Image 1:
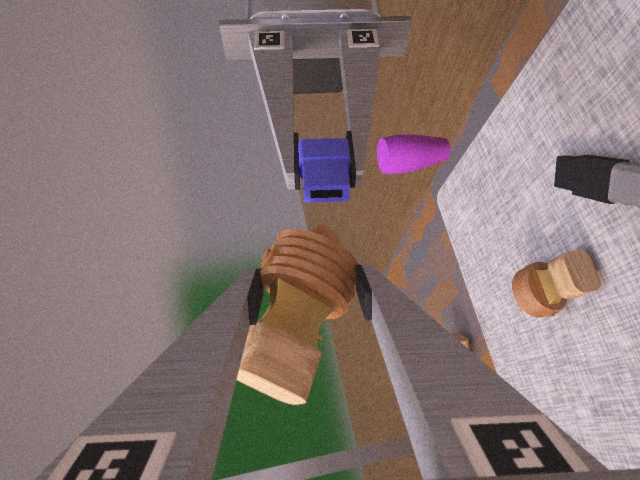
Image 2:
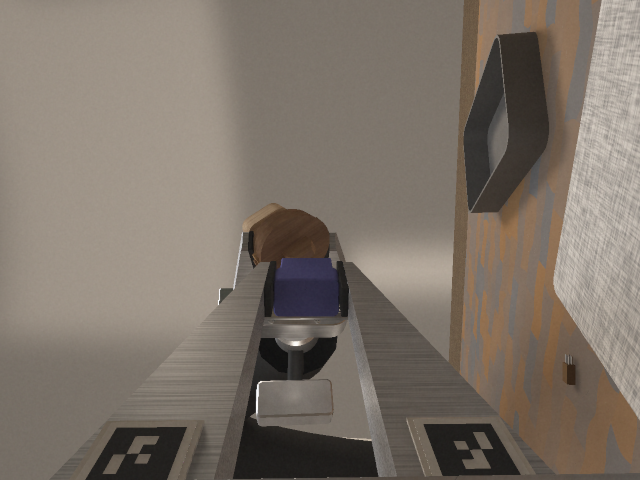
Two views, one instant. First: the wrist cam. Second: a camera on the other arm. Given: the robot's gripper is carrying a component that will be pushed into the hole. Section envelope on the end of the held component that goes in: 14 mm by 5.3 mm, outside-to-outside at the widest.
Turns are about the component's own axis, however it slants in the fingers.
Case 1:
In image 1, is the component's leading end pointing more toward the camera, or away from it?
away
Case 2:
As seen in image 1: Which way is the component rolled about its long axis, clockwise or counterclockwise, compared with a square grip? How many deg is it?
clockwise, 29 degrees
